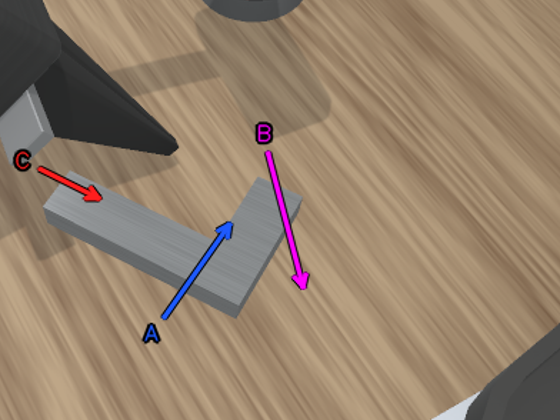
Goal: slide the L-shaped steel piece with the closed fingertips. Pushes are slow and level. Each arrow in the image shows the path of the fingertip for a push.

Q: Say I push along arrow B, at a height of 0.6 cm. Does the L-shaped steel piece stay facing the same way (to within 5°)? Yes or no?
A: No

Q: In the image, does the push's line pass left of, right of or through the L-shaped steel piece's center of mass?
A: Right of it

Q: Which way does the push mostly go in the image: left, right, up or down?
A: down

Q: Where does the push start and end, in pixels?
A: From (268, 152) to (303, 286)
